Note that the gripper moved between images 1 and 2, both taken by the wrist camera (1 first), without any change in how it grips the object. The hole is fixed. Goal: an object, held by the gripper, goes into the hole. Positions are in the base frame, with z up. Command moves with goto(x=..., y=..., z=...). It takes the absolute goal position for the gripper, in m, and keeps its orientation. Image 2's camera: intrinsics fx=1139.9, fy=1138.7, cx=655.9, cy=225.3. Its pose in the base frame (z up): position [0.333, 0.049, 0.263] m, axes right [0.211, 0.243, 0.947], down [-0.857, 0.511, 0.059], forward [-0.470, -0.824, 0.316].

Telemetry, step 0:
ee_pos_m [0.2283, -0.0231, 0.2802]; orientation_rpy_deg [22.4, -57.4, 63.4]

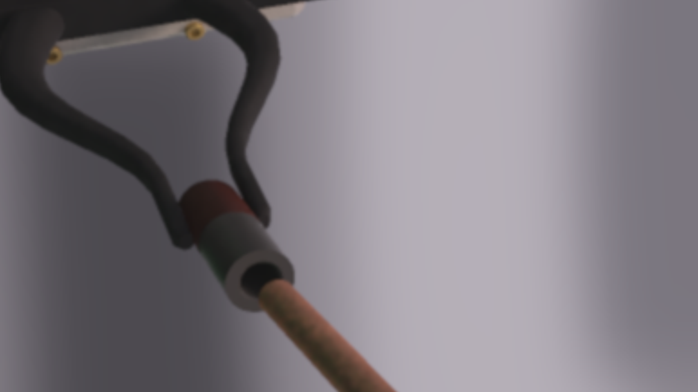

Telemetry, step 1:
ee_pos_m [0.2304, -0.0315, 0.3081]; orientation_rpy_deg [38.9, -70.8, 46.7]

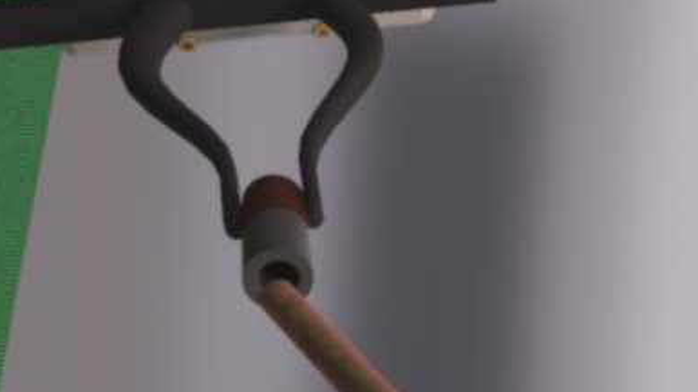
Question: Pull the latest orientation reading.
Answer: [38.9, -70.8, 46.7]

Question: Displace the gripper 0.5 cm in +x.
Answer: goto(x=0.2354, y=-0.0315, z=0.3081)

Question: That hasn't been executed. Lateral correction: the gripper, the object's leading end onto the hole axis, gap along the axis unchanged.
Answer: goto(x=0.2279, y=-0.0312, z=0.3089)

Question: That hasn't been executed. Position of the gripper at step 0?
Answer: [0.2283, -0.0231, 0.2802]
